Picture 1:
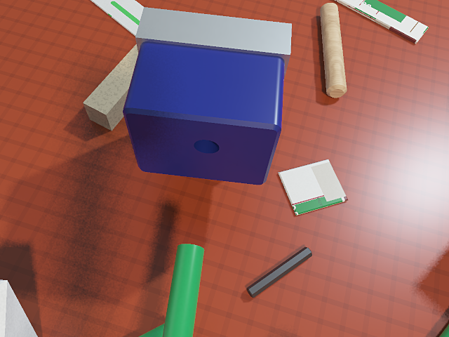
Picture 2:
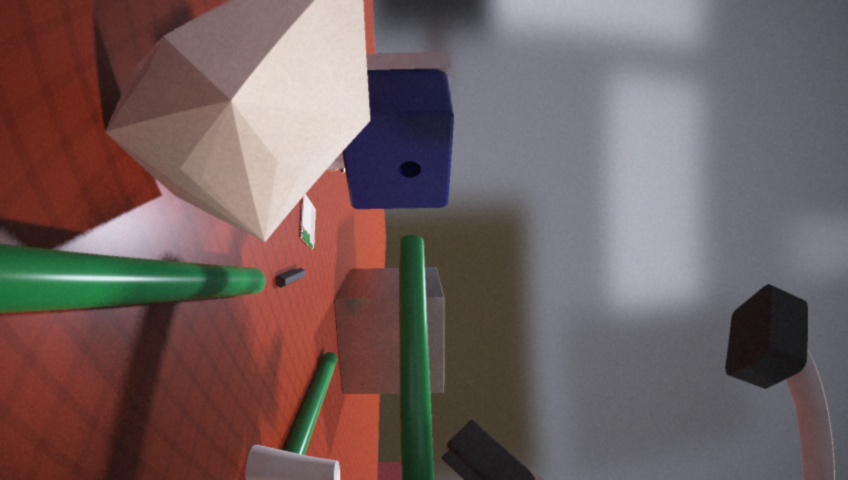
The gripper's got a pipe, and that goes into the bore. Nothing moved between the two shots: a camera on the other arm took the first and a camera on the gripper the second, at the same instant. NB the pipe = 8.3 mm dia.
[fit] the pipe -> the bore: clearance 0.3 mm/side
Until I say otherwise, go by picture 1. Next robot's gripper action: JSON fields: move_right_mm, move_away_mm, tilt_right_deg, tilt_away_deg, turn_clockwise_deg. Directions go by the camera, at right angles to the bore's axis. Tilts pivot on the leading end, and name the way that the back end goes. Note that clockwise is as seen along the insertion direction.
{"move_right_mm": 0.2, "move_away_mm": -0.1, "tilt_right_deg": 0, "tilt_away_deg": 0, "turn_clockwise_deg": 0}
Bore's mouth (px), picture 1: [206, 146]
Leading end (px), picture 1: [190, 248]
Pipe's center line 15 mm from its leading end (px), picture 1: [183, 298]
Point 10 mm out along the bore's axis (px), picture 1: [202, 172]
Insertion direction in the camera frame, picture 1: [0.11, -0.88, 0.47]
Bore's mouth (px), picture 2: [410, 169]
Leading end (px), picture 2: [411, 242]
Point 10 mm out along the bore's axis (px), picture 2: [410, 187]
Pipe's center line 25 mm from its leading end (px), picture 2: [412, 307]
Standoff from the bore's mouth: 36.7 mm
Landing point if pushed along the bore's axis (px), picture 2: [409, 169]
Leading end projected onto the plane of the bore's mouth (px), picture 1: [206, 146]
